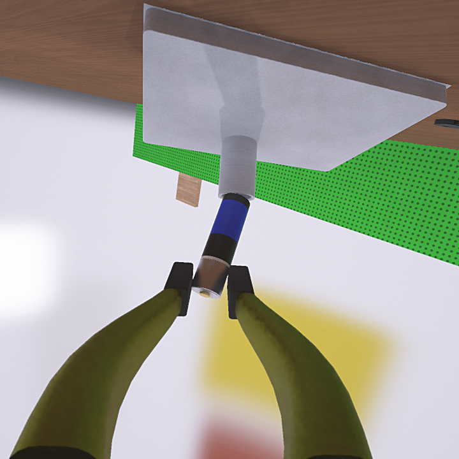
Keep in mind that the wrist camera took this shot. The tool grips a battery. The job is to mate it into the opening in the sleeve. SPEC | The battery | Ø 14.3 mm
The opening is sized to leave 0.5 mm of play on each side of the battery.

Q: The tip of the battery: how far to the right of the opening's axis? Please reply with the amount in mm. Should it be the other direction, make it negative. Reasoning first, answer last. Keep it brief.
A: Tip at [236, 200], opening at [236, 197]
Gap along the axis ≈ 2.5 mm
Pushed straight in, it lands at [237, 195]
Its miss has a component of 0.7 px right
Scale that way ≈ 1.94 px/mm
Offset = 0.7 / 1.94 = 0.4 mm
=> +0.4

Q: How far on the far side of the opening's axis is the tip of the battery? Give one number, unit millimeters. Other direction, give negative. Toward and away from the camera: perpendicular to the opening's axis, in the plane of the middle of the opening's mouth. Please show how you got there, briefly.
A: Tip at [236, 200], opening at [236, 197]
Gap along the axis ≈ 2.5 mm
Pushed straight in, it lands at [237, 195]
Its miss has a component of 1.7 px to the near side
Scale that way ≈ 0.5 px/mm
Offset = 1.7 / 0.5 = 3.4 mm
=> -3.4

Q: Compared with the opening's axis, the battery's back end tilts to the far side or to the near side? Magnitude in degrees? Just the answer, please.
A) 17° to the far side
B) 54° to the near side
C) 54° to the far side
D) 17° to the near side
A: D

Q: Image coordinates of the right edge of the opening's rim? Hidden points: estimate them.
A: [251, 198]

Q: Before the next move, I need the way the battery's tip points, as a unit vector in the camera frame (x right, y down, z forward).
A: [0.29, -0.86, 0.42]

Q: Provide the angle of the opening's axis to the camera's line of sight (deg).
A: 75°

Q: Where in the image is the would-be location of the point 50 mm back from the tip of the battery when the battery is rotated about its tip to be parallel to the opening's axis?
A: [231, 300]

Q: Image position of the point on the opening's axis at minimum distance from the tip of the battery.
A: [236, 202]
